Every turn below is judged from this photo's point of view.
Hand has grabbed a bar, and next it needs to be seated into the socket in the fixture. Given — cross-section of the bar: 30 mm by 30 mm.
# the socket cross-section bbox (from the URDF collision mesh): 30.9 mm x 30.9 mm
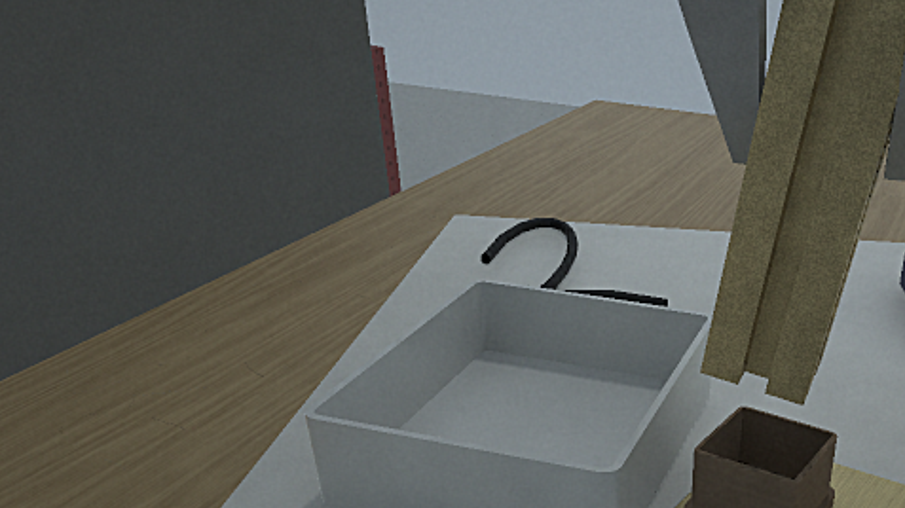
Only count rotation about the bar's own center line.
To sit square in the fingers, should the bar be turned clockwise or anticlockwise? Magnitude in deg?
5° anticlockwise
